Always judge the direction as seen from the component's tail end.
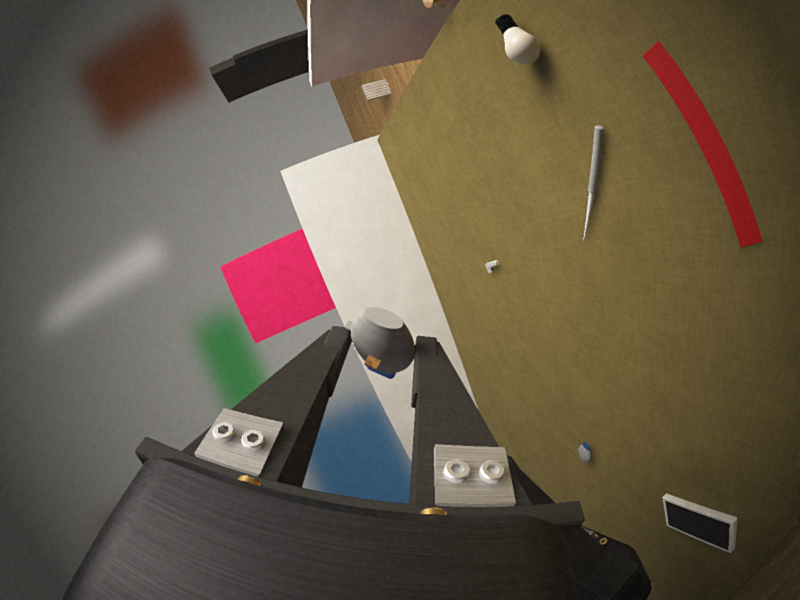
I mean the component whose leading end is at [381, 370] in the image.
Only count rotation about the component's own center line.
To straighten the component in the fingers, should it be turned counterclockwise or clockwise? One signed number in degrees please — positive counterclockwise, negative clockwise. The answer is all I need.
18

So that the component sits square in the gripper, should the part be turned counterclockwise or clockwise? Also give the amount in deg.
Counterclockwise, 18 deg
